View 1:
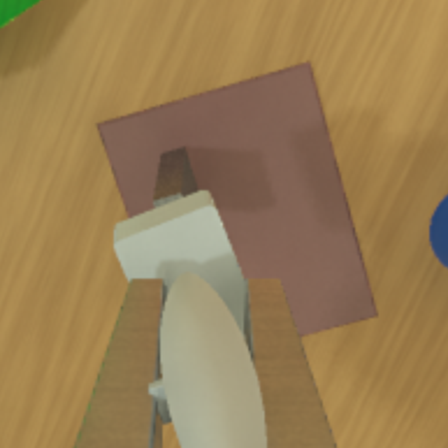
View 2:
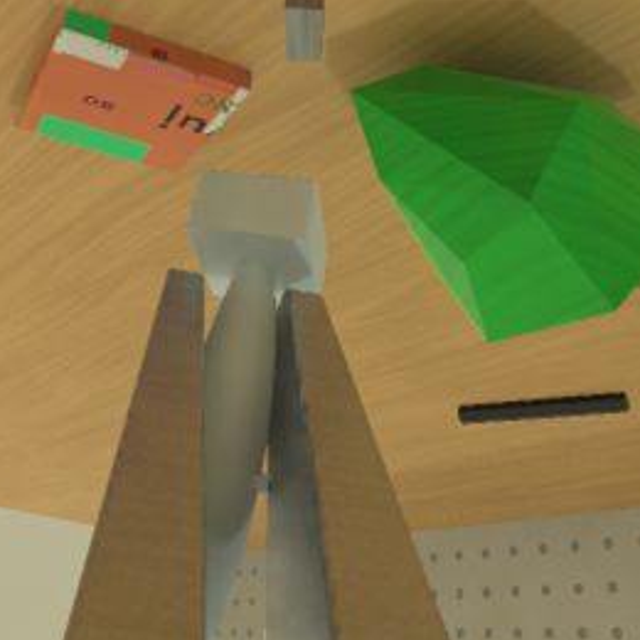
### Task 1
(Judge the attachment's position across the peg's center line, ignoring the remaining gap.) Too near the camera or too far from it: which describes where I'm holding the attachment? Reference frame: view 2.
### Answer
Too far from it.
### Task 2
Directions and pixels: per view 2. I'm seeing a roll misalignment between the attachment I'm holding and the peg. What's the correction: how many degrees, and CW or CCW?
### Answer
4.0° CW
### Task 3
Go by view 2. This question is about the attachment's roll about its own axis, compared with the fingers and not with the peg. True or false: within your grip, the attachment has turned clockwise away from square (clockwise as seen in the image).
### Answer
False
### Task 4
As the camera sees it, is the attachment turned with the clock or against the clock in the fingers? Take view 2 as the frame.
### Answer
against
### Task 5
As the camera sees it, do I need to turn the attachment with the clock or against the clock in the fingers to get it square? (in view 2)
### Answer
with
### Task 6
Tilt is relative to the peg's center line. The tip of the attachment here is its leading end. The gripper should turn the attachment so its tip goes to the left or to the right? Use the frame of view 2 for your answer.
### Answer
So the tip goes to the left.
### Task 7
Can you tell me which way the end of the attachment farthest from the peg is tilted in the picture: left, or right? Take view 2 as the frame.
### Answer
Left
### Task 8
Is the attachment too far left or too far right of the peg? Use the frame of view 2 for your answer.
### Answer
left
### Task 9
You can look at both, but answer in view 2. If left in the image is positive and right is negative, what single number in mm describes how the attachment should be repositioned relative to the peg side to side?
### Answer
-3.6 mm
